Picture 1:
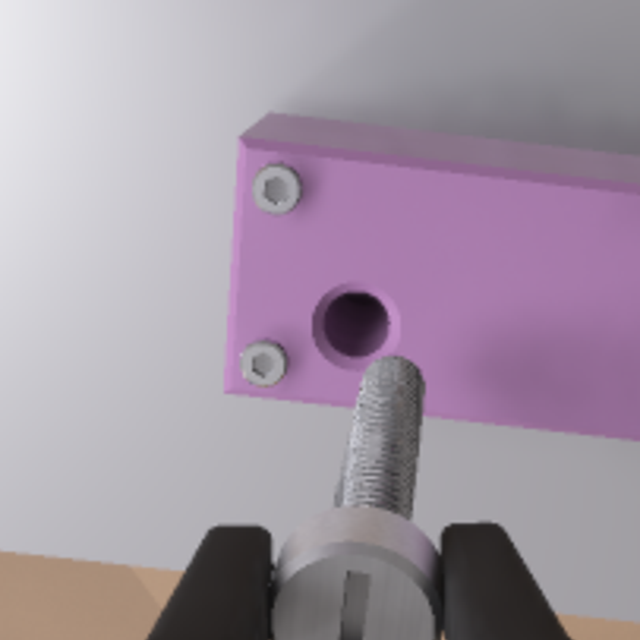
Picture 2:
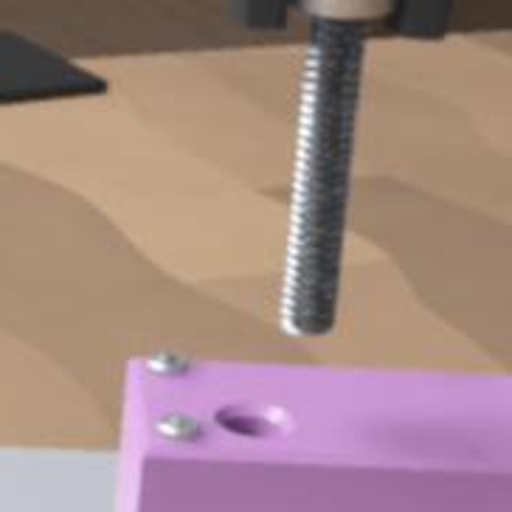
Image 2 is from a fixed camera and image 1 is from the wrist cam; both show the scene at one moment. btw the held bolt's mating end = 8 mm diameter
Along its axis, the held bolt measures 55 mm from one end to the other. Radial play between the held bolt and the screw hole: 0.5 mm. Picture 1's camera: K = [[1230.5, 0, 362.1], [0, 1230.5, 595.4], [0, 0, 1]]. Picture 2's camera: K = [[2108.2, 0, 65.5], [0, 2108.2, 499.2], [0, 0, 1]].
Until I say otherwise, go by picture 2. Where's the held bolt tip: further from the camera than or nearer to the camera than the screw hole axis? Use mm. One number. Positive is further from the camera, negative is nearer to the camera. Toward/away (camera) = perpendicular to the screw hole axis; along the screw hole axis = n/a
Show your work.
Picture 2: tip at (307, 325), screw hole at (254, 420)
Picture 1: tip at (393, 384), screw hole at (356, 327)
Let g be the gap along the axis, d the offset away from picture 2's camera, and s the offset to the right in picture 2
s ≈ 5.8 mm
In picture 2 it looks 14.2 mm out along the axis: 0.91 g + 0.42 d = 14.2
In picture 1 it looks 6.0 mm out along the axis: 0.24 g - 0.96 d + 0.12 s = 6.0
Solving: g = 16.3 mm, d = -1.5 mm
Final answer: -1.5
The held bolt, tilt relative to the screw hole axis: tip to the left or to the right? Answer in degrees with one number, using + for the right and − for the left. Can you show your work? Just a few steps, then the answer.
Tip at (307, 325)
30 mm back along its center line: (327, 128)
If it were straight, that would be at (333, 121)
The difference has a component of 5.3 px to the left
At about 7.43 px/mm, that's 5.3 / 7.43 = 0.7 mm
Its back end leans asin(0.7 / 30) = 1° that way, so its tip points to the right
Final answer: 1
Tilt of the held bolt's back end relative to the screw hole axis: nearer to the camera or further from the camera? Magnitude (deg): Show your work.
If it were straight, the held bolt would be seen about 68° from end-on
It's seen about 62° from end-on
Its back end leans 68 - 62 = 6° nearer to the camera, so its tip points further from the camera
Final answer: 6° nearer
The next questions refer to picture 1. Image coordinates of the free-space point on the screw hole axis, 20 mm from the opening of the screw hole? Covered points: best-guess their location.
(349, 367)
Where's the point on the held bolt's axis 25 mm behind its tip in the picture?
(378, 471)
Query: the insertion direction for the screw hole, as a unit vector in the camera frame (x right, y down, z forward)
[0.03, -0.43, 0.90]
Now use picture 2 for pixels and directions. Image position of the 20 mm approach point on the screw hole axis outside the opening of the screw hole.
(269, 293)
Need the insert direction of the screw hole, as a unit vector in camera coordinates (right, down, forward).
[-0.07, 0.89, 0.46]
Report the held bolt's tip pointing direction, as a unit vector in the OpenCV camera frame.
[-0.03, 0.84, 0.54]
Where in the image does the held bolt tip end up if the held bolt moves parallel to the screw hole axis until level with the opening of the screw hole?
(293, 429)
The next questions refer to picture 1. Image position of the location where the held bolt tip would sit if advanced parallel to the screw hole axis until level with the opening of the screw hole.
(394, 350)
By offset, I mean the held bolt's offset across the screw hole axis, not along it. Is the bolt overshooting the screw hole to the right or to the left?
right
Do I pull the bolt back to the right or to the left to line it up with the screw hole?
left
